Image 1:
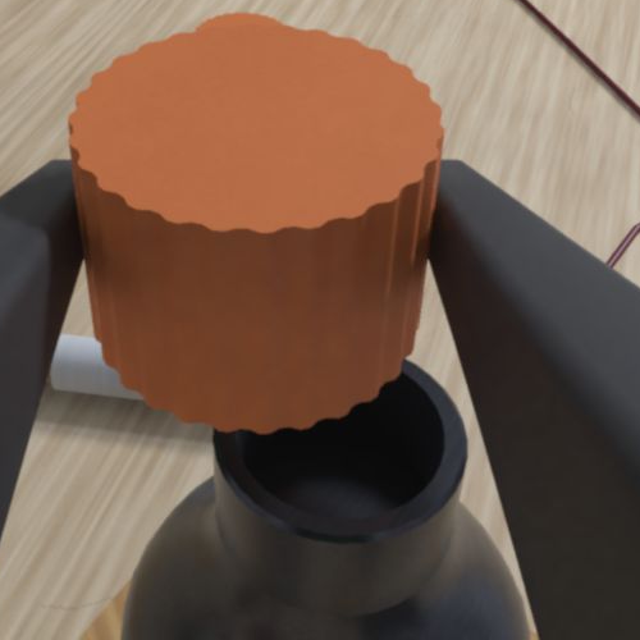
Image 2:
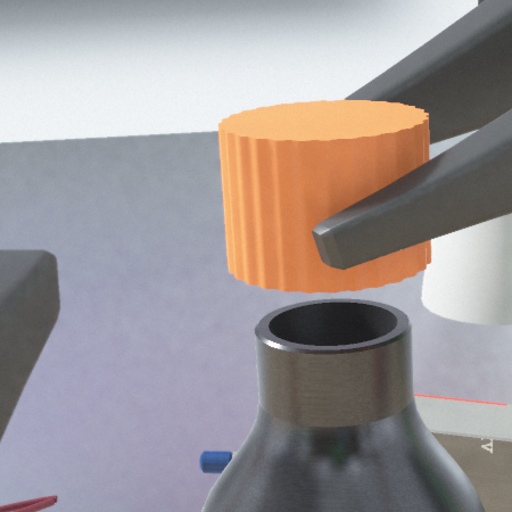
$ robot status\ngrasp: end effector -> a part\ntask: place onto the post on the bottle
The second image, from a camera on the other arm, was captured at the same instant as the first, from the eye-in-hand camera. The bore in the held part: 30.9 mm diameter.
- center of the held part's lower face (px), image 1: [256, 304]
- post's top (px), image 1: [339, 428]
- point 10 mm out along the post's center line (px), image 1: [344, 370]
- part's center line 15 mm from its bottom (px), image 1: [256, 199]
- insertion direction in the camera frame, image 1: [0.00, 0.80, 0.60]
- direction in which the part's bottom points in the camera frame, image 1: [0.00, 0.80, 0.60]
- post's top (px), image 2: [333, 322]
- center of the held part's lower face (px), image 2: [329, 260]
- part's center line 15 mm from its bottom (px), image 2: [326, 179]
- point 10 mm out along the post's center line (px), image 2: [331, 273]
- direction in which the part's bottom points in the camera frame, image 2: [0.04, 0.95, 0.30]
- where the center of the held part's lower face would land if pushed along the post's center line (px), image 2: [333, 343]
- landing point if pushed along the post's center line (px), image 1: [255, 398]
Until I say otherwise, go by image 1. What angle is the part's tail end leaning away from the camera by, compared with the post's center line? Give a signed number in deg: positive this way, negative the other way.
0
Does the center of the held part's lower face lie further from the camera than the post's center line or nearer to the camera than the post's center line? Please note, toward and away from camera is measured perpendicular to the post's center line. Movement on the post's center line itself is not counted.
further
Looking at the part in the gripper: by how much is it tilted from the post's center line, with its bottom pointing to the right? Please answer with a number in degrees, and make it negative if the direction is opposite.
0
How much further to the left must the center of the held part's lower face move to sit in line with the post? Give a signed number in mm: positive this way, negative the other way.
-10
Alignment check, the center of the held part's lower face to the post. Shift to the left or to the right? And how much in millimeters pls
10 mm right
